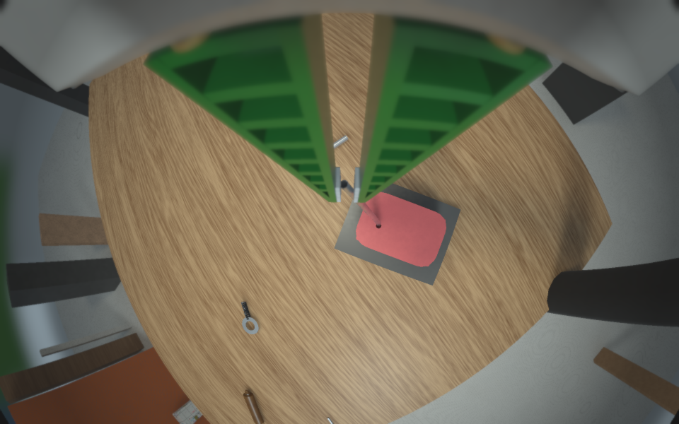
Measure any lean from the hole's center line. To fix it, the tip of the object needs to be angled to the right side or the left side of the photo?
It needs to be angled to the left side.

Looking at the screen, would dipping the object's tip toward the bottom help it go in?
No

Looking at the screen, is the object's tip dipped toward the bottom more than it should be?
Yes

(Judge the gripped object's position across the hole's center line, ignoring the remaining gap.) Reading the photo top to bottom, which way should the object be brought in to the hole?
Toward the bottom
